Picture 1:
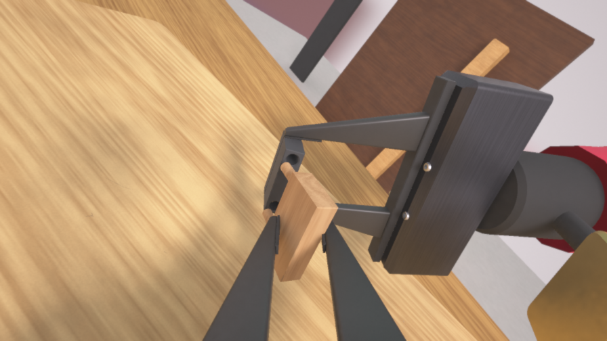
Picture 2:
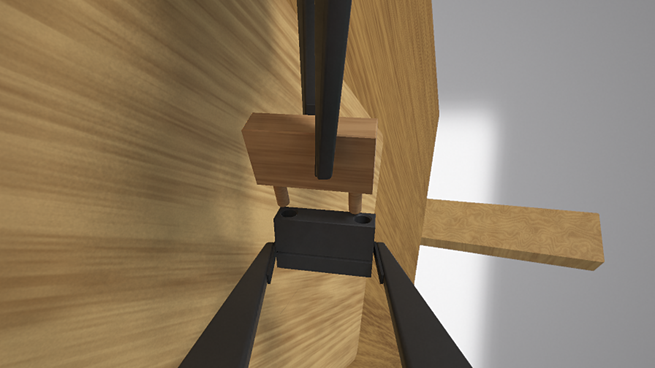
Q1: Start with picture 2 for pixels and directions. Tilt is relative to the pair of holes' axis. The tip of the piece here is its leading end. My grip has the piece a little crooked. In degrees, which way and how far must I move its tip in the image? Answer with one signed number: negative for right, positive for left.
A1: 3.7°
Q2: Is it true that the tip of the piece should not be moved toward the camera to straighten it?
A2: No
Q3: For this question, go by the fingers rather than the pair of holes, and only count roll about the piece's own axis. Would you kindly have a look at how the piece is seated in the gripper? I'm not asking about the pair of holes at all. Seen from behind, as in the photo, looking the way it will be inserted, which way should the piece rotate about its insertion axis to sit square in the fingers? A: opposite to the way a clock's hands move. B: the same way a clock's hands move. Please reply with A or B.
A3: A
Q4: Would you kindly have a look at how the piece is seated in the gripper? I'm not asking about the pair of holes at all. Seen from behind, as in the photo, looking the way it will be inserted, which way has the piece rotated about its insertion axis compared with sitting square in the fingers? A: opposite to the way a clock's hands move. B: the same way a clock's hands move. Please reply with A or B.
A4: B
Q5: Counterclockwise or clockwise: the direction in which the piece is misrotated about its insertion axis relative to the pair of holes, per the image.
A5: clockwise
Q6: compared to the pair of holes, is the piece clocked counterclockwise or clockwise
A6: clockwise
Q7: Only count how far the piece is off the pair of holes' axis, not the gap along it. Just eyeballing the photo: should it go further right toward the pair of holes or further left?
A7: It should go further right.
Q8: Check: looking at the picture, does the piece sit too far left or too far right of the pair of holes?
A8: Too far left
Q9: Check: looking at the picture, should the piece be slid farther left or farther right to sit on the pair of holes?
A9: Farther right
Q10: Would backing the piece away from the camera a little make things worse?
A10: Yes
